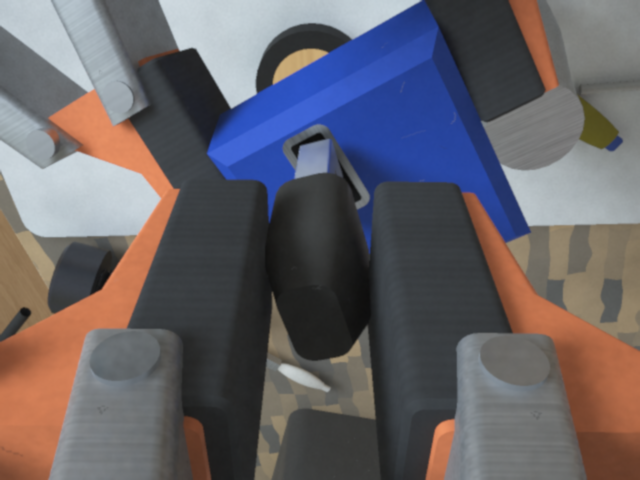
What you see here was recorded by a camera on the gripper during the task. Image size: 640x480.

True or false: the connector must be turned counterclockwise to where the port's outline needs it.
True
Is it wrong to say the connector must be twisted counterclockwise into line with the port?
No
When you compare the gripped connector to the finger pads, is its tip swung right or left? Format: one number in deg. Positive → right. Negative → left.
3
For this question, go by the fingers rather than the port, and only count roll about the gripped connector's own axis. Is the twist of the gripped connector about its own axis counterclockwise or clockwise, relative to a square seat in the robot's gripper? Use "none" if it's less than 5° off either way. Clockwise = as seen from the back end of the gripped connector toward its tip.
Counterclockwise
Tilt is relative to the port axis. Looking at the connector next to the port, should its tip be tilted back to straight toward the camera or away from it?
Its tip should be tilted back toward the camera.
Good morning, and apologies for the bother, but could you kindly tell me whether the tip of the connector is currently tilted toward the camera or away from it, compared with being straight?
Away
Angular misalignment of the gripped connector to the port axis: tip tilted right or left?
Right
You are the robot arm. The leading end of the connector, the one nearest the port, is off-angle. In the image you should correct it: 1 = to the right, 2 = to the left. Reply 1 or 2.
2
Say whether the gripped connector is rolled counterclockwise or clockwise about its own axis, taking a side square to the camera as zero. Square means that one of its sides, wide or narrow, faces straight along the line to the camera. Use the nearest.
Counterclockwise
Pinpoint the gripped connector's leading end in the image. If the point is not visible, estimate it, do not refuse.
[327, 179]
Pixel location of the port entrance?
[327, 173]
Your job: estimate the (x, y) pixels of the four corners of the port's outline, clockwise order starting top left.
[289, 147], [320, 130], [363, 198], [333, 213]
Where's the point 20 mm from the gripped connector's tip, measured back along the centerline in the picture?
[320, 264]
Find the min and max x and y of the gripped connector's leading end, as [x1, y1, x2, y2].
[299, 137, 353, 218]
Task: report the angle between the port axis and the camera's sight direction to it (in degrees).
29
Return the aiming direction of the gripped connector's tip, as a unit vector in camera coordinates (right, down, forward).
[0.05, -0.56, 0.83]
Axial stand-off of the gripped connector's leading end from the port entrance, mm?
2 mm
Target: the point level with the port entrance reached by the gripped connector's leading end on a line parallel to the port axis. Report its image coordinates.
[327, 173]
